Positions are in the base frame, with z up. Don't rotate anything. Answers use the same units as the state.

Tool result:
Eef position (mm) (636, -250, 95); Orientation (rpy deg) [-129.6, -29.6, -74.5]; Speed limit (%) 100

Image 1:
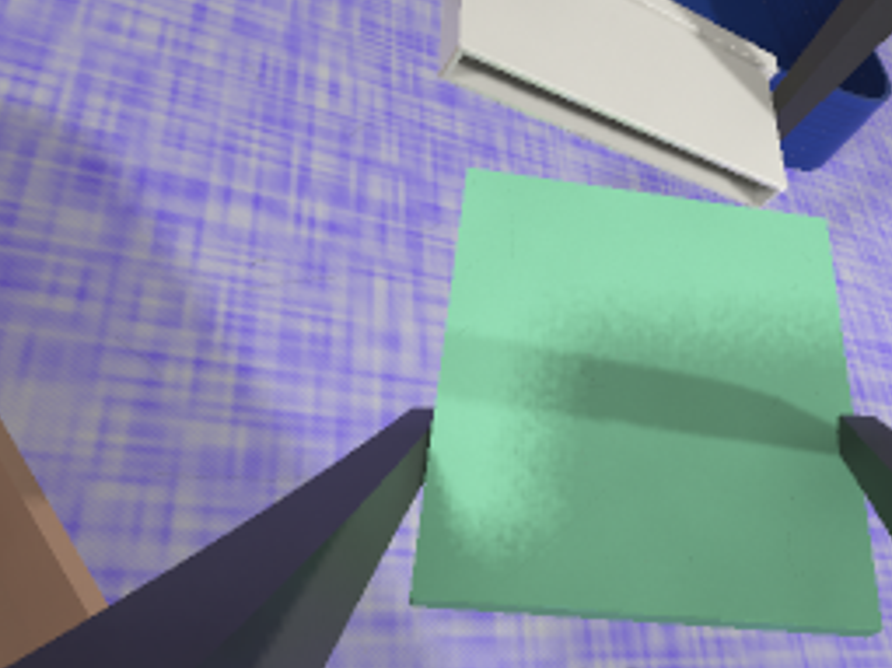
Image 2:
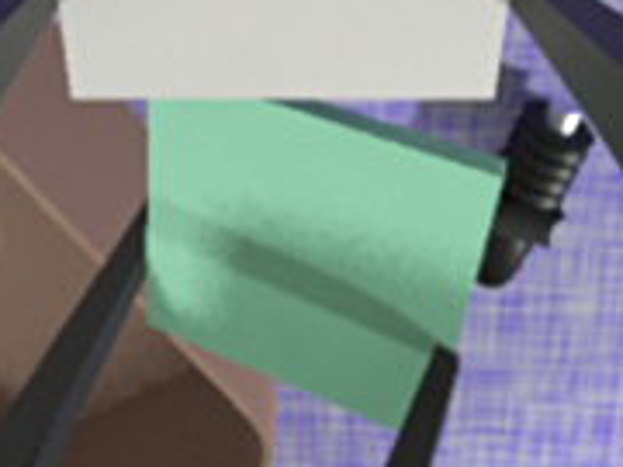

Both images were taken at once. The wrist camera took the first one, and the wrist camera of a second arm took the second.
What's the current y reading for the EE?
-250 mm
